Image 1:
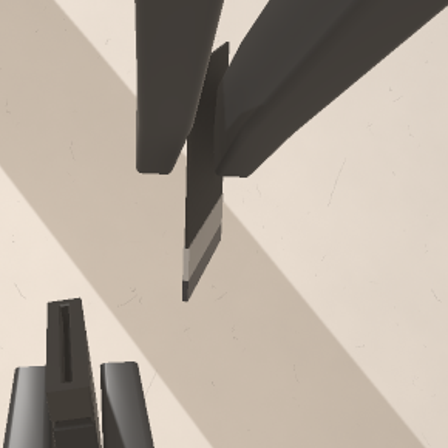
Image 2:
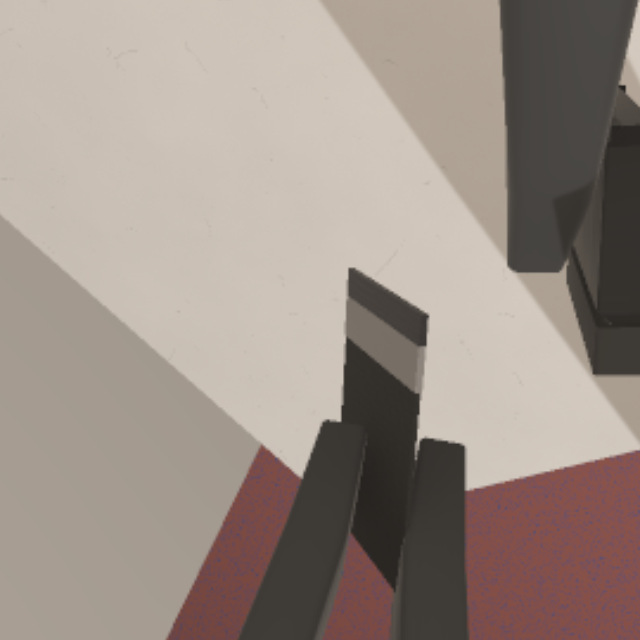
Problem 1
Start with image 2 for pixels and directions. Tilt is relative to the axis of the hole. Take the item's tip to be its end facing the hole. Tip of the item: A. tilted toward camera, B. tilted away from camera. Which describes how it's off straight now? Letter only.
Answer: B

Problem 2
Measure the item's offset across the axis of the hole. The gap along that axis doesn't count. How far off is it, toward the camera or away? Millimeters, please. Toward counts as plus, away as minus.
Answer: -19.8 mm

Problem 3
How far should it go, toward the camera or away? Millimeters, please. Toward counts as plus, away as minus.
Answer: +19.8 mm

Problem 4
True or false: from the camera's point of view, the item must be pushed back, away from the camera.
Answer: False

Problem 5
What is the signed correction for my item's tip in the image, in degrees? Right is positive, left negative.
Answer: -5.3°

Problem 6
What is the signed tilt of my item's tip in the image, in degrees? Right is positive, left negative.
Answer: 5.3°

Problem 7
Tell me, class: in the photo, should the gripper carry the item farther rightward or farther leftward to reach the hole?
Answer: It should carry it farther rightward.

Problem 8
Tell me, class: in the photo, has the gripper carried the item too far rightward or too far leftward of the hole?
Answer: It has carried it too far leftward.
